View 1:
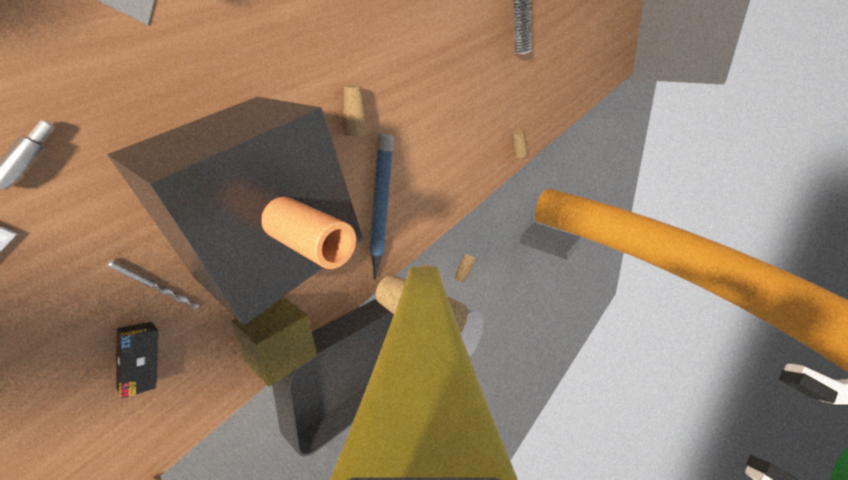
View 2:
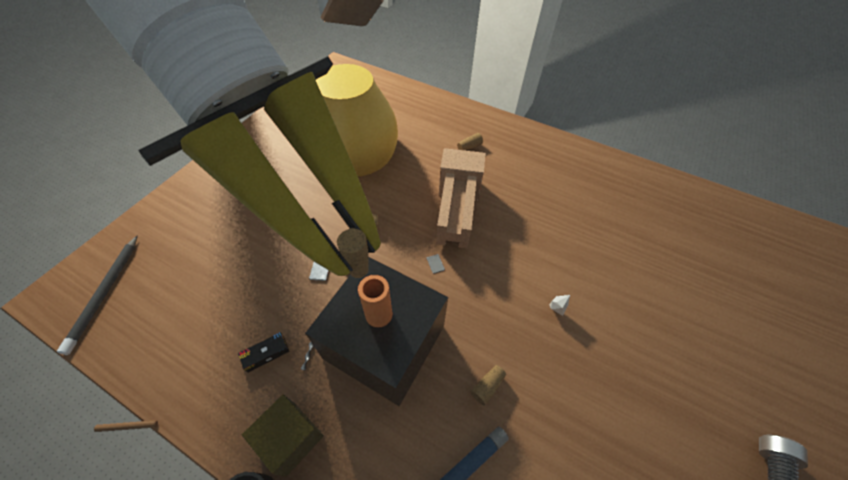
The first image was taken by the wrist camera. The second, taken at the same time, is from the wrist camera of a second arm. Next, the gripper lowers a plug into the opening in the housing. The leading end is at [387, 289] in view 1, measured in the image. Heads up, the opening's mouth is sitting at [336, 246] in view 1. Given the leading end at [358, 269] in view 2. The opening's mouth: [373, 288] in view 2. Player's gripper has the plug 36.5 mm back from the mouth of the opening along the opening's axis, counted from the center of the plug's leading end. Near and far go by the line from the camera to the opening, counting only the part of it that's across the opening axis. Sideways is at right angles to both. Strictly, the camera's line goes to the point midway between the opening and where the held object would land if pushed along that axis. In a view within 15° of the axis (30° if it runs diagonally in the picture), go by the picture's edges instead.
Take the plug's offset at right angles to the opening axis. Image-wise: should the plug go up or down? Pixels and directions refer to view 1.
Up
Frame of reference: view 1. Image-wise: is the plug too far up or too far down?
Too far down
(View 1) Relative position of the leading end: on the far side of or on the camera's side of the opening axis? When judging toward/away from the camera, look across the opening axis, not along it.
Far side
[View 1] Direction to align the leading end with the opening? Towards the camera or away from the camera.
Towards
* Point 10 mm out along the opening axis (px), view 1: [349, 252]
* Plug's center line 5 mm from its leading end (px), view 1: [395, 293]
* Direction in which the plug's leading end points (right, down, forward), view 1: [-0.75, -0.30, 0.59]
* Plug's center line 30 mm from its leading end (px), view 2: [352, 245]
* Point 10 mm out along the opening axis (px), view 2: [372, 282]
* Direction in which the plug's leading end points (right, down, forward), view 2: [-0.02, 0.56, 0.83]
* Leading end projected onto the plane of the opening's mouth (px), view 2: [365, 293]
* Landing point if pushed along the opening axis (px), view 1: [335, 260]
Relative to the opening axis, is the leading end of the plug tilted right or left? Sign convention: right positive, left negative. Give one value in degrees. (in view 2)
0
